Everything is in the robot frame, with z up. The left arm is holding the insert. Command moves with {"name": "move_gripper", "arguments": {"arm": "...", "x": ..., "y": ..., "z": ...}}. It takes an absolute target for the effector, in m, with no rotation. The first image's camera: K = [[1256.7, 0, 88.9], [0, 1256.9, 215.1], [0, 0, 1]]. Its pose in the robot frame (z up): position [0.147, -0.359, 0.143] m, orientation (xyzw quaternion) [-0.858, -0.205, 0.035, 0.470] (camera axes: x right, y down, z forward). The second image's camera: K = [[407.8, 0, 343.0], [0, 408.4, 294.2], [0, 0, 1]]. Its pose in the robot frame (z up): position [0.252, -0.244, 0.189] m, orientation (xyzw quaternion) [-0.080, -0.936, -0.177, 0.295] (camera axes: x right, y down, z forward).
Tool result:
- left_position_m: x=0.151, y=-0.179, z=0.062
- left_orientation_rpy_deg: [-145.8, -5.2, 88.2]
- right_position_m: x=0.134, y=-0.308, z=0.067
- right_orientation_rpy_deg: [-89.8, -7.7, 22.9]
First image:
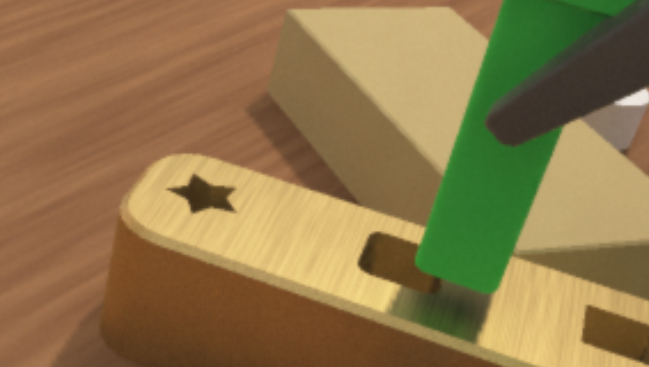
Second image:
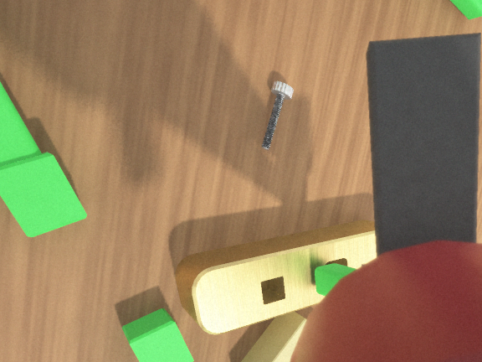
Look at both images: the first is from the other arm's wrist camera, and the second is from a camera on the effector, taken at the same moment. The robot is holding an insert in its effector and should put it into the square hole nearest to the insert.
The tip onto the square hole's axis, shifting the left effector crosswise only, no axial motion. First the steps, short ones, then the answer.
Now at x=0.151, y=-0.179, z=0.062
Move by x=-0.009, y=0.000, z=0.000
x: 0.151 - 0.009 = 0.142
y: -0.179 + 0.000 = -0.179
z: 0.062 + 0.000 = 0.062
So: {"name": "move_gripper", "arguments": {"arm": "left", "x": 0.142, "y": -0.179, "z": 0.062}}
